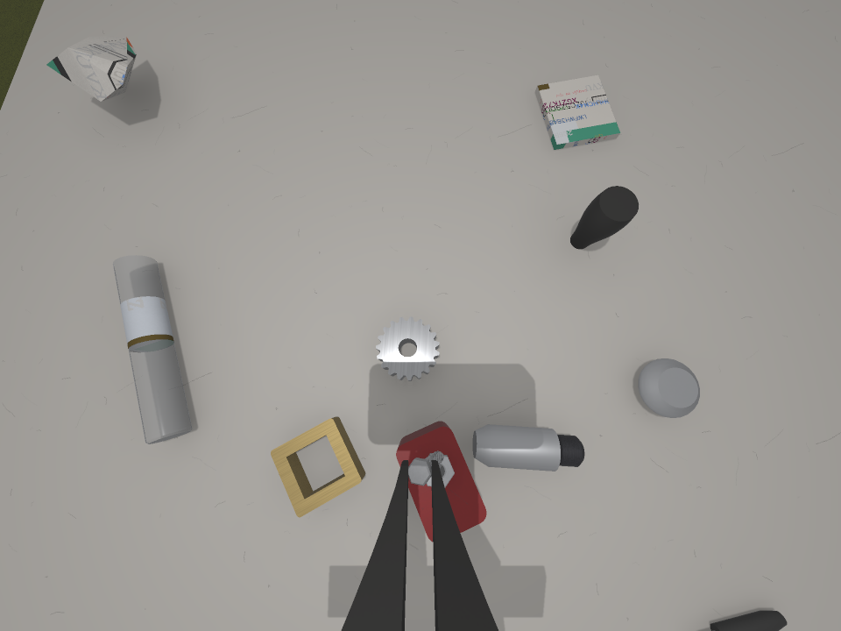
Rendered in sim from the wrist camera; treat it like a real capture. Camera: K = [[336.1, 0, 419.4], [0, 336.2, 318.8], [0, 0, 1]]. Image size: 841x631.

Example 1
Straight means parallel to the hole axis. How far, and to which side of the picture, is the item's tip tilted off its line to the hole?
16° to the right

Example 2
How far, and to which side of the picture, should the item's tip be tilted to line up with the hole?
16° to the left

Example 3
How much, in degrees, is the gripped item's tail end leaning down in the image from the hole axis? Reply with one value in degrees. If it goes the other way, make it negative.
0

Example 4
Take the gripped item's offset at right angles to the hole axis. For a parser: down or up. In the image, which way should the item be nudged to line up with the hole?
down

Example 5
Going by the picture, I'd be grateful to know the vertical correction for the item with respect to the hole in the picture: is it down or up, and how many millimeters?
Down, 7.8 mm

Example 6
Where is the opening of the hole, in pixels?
(437, 471)

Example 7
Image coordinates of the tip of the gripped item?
(438, 456)

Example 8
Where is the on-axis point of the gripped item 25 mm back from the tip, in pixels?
(422, 469)

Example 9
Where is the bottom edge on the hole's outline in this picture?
(437, 479)

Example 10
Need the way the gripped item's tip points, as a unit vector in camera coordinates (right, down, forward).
[0.28, 0.20, 0.94]

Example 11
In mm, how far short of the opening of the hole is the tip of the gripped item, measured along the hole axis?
Can't tell exactly when looking along the axis: roughly 2 to 20 mm. A look from the side would settle it.

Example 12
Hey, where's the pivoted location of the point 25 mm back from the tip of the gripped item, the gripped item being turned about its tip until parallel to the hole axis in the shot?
(442, 470)

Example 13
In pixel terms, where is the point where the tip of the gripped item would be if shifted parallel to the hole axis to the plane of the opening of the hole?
(437, 452)

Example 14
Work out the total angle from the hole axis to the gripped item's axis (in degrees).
16 degrees
